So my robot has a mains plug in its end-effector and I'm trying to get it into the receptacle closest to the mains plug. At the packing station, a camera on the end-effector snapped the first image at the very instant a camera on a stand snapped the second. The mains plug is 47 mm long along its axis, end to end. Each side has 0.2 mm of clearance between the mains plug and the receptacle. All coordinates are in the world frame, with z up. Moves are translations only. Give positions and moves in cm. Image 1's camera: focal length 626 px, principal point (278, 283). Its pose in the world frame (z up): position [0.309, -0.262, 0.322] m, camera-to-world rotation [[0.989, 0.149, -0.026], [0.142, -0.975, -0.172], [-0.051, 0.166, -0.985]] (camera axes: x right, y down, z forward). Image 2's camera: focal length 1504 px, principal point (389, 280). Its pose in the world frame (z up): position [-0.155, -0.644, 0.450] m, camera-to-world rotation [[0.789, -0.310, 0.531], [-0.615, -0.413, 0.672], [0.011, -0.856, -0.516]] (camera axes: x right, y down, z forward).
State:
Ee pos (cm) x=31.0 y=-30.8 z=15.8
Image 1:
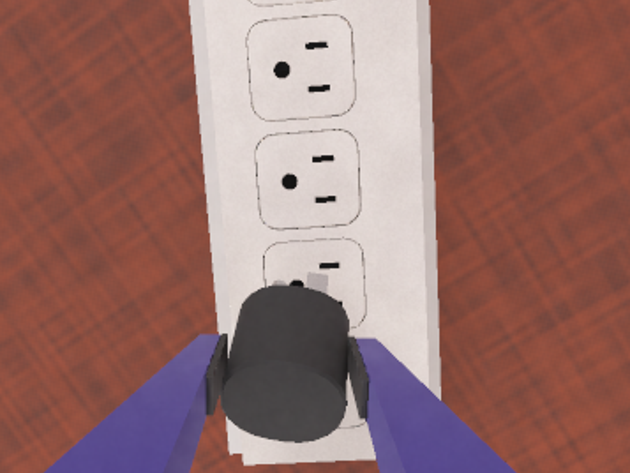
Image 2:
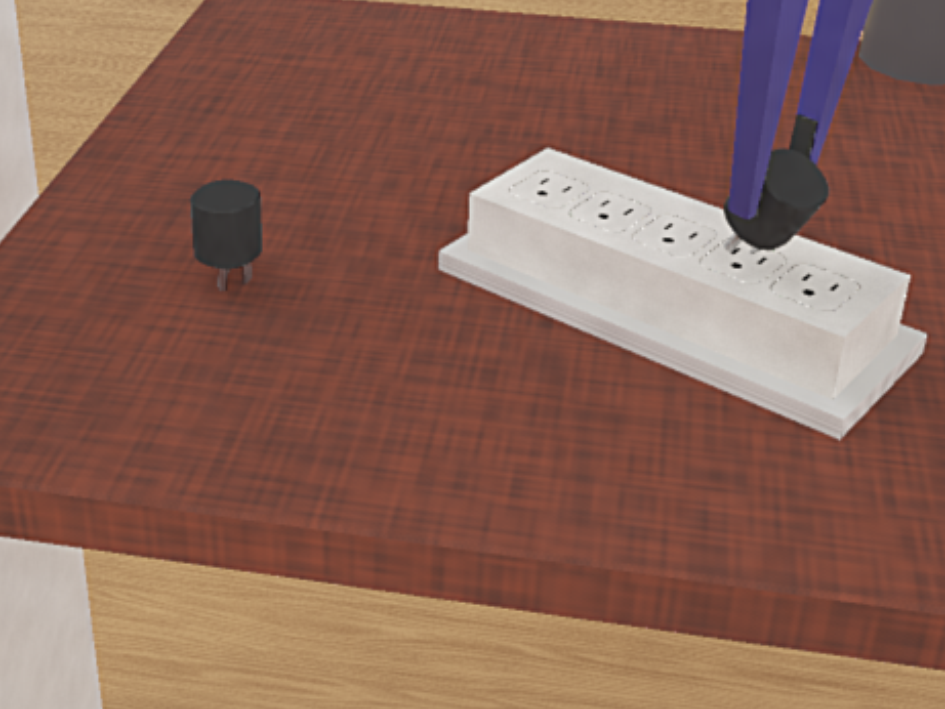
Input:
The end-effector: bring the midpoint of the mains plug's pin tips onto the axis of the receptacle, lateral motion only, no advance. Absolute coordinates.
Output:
x=31.5 y=-30.8 z=15.8

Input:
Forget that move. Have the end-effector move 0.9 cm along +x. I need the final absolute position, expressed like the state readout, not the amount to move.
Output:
x=31.9 y=-30.8 z=15.8
